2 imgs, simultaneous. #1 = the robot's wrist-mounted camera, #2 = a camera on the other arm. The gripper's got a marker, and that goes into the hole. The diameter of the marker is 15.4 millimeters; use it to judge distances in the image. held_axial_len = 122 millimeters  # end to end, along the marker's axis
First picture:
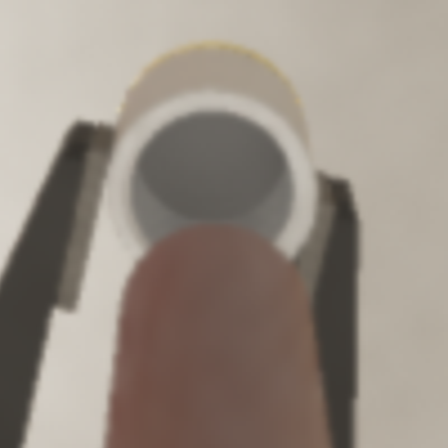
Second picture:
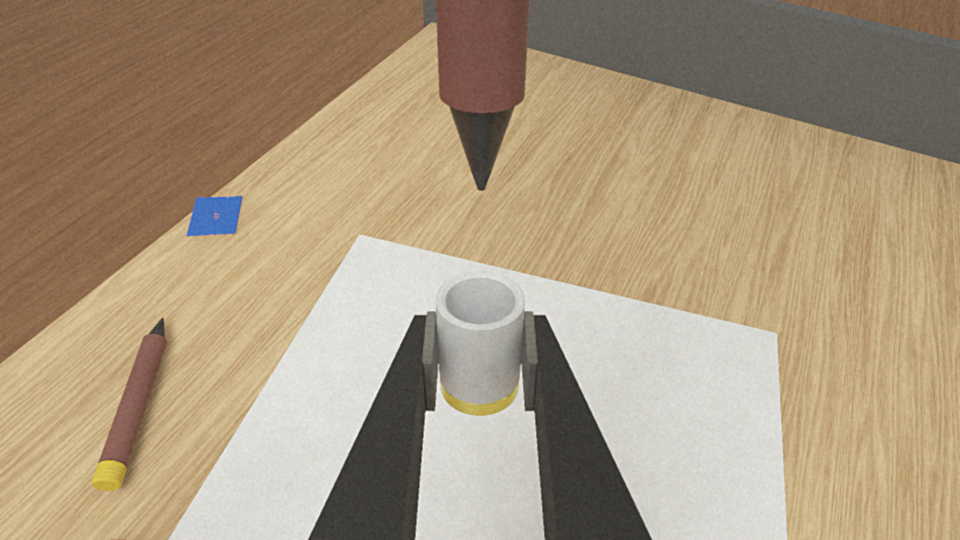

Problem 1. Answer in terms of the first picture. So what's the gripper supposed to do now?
It's lined up and straight, so slide it straight in.
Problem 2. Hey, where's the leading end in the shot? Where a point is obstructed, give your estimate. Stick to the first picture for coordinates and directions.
x=213, y=260
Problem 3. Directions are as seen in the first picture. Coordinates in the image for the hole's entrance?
x=212, y=193
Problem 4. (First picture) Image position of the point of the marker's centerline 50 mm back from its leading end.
x=215, y=423
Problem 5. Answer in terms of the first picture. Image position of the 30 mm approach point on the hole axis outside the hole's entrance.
x=213, y=264
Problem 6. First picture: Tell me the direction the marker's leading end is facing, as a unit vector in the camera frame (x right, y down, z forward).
[-0.01, -0.29, 0.96]
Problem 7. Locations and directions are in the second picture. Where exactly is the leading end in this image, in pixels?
x=481, y=188
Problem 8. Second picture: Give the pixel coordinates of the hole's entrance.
x=480, y=297
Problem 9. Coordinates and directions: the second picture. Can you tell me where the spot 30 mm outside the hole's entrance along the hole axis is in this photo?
x=481, y=183
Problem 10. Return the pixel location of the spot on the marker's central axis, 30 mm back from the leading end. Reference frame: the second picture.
x=482, y=37
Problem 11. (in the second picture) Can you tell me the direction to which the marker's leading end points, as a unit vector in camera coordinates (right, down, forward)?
[-0.01, 0.78, 0.63]
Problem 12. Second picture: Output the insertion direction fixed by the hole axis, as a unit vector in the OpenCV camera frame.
[-0.01, 0.78, 0.63]
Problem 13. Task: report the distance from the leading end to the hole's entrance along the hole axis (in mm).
29 mm
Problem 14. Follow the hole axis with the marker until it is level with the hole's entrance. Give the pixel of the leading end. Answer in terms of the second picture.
x=480, y=297
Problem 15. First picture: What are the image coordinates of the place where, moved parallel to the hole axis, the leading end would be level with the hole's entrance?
x=212, y=193
